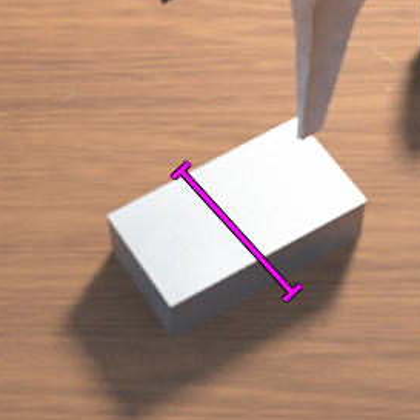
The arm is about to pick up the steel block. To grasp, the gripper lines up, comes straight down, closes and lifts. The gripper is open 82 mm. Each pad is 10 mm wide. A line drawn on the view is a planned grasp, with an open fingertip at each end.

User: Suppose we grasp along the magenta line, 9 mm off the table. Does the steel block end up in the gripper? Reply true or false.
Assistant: true
